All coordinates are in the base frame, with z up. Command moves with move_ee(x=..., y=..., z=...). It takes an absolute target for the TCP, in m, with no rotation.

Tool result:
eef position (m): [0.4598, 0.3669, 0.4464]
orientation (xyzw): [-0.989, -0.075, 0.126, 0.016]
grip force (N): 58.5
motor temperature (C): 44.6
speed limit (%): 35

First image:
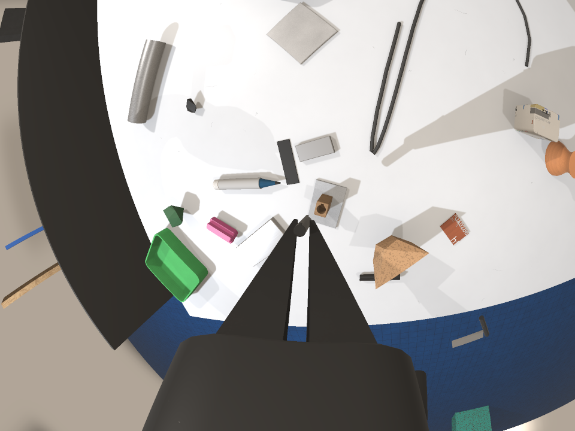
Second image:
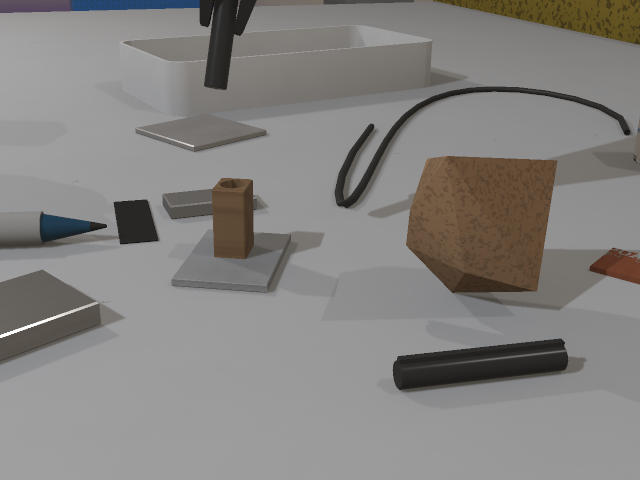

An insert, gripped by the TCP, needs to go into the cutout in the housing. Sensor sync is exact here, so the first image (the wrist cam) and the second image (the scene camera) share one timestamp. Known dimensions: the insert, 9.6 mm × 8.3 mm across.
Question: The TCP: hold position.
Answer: move_ee(x=0.4598, y=0.3669, z=0.4464)
